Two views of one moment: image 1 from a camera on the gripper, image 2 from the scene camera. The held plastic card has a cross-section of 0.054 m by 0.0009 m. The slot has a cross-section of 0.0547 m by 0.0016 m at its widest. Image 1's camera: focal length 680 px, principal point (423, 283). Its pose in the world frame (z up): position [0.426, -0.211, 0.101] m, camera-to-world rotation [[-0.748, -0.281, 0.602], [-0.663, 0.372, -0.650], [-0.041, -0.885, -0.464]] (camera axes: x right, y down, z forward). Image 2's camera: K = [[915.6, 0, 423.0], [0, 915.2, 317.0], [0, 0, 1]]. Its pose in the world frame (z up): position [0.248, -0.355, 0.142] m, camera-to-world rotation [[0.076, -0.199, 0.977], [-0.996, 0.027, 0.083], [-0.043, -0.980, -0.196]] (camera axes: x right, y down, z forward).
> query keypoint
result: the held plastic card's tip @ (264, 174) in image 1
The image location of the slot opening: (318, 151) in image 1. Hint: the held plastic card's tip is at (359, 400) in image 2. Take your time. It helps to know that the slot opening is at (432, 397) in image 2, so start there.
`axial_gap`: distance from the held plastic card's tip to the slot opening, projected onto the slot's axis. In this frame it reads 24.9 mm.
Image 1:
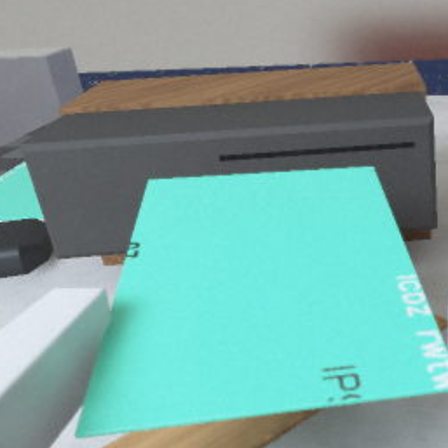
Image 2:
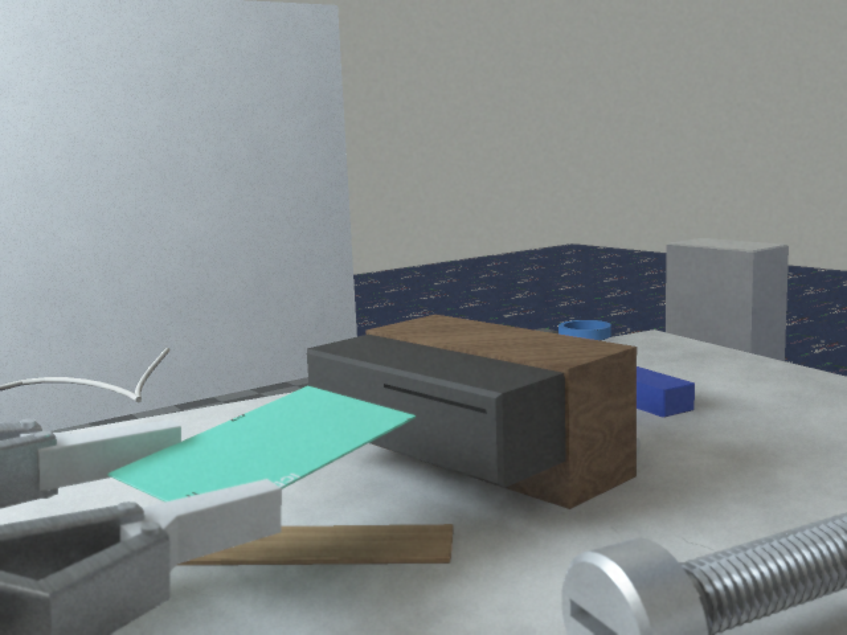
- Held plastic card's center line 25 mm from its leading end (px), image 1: (267, 219)
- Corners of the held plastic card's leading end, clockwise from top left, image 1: (154, 179), (367, 166), (367, 169), (155, 182)
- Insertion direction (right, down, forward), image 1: [-0.11, -0.46, 0.88]
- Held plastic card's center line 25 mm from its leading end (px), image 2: (308, 425)
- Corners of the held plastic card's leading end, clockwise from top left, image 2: (310, 386), (412, 414), (412, 416), (311, 388)
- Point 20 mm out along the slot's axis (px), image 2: (392, 410)
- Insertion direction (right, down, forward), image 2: [0.72, -0.17, 0.67]
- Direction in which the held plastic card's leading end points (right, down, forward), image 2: [0.64, -0.27, 0.72]
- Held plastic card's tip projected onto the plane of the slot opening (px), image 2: (409, 386)
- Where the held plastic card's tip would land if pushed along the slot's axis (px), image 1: (273, 146)
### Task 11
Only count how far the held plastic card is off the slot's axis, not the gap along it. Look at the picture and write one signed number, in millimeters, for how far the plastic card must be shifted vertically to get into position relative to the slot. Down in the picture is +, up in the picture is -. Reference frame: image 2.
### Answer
+6.7 mm
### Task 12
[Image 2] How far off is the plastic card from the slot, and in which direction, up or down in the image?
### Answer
6.7 mm up
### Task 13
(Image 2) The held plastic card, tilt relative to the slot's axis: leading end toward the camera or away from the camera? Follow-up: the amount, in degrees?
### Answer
4° away
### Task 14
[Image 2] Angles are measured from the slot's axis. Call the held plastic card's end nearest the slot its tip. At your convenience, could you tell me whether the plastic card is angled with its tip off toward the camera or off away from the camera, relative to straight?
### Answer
Away
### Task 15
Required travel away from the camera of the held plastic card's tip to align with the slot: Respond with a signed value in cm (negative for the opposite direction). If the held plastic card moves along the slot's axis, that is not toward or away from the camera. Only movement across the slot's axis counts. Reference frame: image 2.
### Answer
-1.05
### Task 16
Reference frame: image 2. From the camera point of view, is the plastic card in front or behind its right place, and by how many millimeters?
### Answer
Behind, 10.5 mm
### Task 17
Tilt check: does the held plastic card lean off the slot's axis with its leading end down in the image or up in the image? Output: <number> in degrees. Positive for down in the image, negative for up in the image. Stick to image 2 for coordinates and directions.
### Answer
-7
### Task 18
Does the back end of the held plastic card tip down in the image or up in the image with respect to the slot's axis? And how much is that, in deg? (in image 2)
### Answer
7° down
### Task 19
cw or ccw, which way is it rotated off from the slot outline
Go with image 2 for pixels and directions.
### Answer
cw
